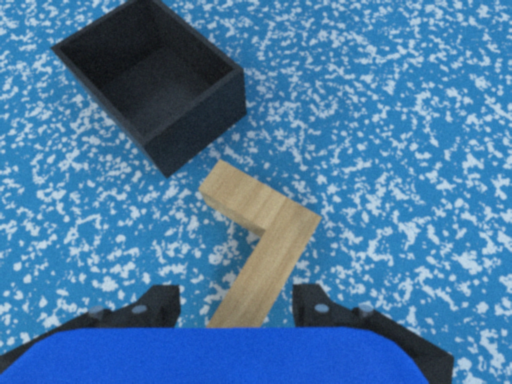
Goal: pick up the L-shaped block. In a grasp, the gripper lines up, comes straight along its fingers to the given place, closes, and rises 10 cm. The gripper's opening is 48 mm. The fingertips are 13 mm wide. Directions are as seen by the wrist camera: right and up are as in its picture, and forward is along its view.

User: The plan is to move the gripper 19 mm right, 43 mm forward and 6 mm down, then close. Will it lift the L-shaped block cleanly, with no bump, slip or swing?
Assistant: No.

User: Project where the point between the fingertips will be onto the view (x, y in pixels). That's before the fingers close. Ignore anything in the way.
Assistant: [274, 282]

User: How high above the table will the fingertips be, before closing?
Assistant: 8 mm

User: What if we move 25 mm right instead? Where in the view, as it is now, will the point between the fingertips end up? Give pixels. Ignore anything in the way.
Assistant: [295, 298]

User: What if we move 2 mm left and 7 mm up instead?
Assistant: [230, 282]

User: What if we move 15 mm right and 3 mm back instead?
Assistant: [270, 300]

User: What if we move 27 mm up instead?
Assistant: [236, 234]

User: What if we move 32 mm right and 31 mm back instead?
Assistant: [329, 333]

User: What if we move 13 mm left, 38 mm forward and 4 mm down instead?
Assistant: [217, 281]

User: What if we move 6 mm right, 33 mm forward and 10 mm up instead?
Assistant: [251, 257]
